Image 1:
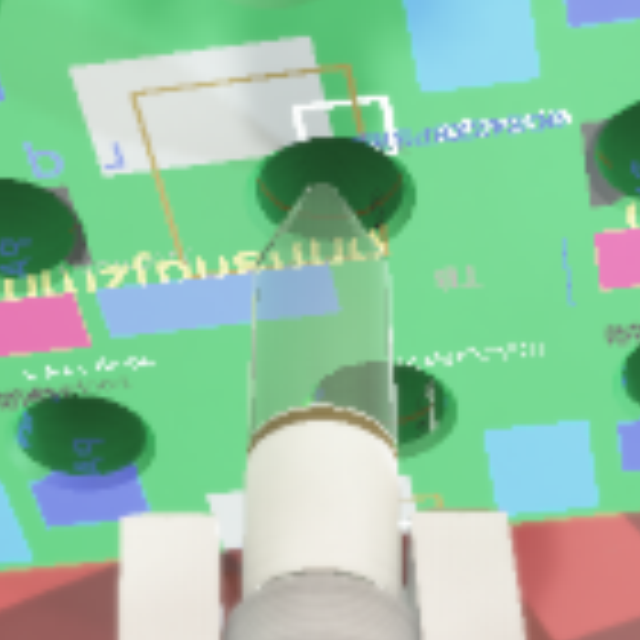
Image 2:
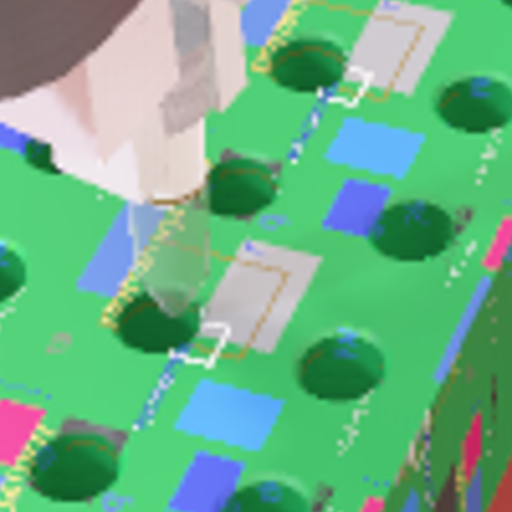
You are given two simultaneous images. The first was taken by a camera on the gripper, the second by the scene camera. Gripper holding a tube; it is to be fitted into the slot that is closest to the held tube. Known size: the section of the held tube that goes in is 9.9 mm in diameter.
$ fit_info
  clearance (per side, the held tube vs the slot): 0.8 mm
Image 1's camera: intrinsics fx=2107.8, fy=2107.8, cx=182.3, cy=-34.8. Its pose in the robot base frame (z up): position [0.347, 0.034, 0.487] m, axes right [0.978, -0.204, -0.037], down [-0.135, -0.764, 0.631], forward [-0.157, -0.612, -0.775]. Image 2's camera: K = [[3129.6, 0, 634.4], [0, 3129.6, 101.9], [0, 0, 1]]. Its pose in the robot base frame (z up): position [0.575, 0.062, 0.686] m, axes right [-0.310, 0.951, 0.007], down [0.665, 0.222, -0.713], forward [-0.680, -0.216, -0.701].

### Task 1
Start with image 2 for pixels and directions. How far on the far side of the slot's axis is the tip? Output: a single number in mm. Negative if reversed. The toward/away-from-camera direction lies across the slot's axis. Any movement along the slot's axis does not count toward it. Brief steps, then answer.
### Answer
Image 2: tip at (174, 310), slot at (159, 316)
Image 1: tip at (321, 194), slot at (329, 198)
Let g be the gap along the axis, d the offset away from image 2's camera, and s the offset to the right in image 2
s ≈ 2.1 mm
In image 2 it looks 0.5 mm out along the axis: 0.67 g + 0.74 d = 0.5
In image 1 it looks -0.6 mm across the axis (right is positive): -0.78 d - 0.62 s = -0.6
Solving: g = 1.7 mm, d = -0.9 mm
=> -0.9
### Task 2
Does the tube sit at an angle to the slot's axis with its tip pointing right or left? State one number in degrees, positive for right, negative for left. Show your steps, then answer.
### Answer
Tip at (174, 310)
30 mm back along its center line: (166, 155)
If it were straight, that would be at (151, 152)
The difference has a component of 13.4 px right
At about 8.01 px/mm, that's 13.4 / 8.01 = 1.7 mm
Its rear end leans asin(1.7 / 30) = 3° that way, so its tip points left
=> -3
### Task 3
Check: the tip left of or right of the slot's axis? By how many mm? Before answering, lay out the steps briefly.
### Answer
Tip at (174, 310), slot at (159, 316)
Gap along the axis ≈ 1.7 mm
Pushed straight in, it lands at (175, 318)
Its miss has a component of 15.8 px right
Scale that way ≈ 7.58 px/mm
Offset = 15.8 / 7.58 = 2.1 mm
=> right, 2.1 mm
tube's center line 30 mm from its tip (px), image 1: (322, 506)
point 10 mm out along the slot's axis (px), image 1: (332, 295)
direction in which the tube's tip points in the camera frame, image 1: [0.05, -0.58, 0.81]
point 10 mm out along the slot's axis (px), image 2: (152, 265)
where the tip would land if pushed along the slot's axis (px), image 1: (320, 178)
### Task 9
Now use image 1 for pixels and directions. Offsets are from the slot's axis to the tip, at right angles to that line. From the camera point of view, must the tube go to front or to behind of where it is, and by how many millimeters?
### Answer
To behind, 2.2 mm
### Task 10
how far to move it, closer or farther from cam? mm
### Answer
farther, 2.2 mm
